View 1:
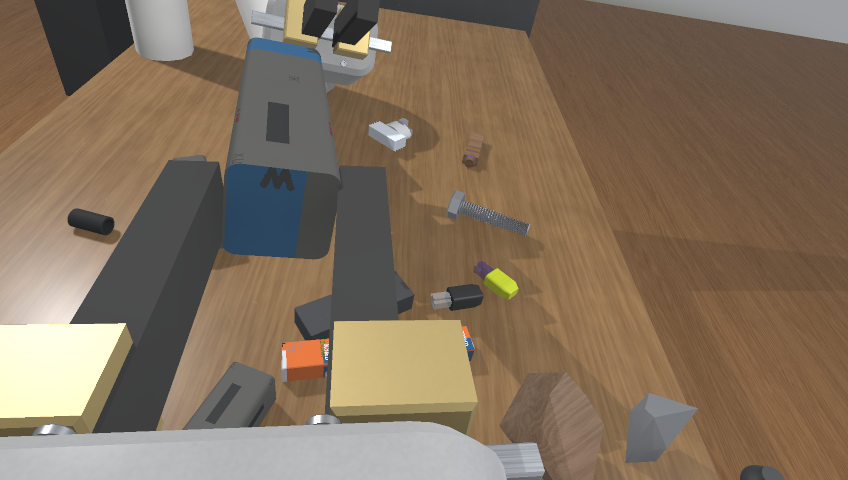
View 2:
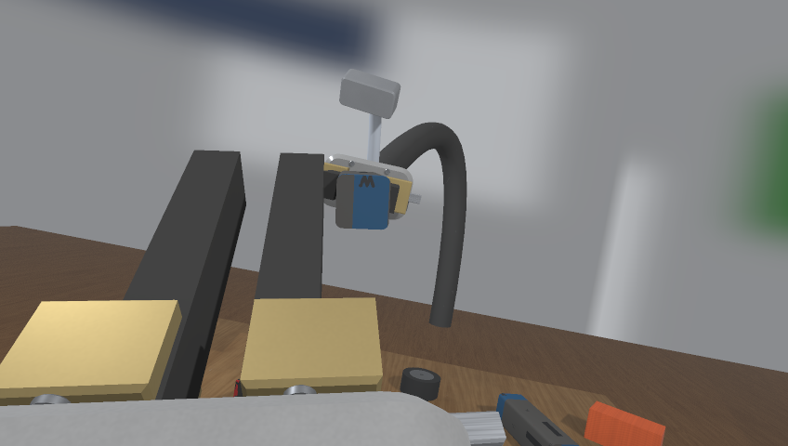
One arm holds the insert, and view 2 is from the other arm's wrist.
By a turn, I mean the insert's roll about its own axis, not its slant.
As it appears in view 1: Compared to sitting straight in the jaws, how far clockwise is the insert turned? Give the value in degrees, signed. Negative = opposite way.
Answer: 10
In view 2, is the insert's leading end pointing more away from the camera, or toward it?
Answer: Toward
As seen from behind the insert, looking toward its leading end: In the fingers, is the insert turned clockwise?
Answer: Yes
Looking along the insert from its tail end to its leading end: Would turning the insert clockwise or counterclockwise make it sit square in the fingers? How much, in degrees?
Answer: 10 degrees counterclockwise
